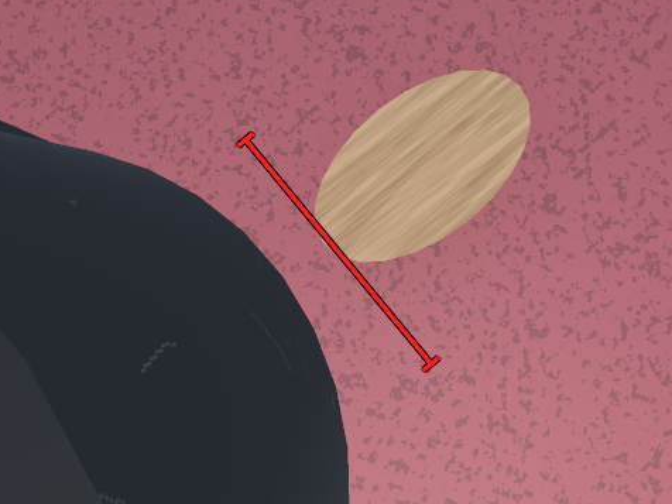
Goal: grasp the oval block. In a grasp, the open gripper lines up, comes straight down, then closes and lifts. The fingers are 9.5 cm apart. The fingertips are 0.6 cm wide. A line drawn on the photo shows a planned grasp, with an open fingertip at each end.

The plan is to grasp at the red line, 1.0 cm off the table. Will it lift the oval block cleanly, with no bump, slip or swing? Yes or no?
No
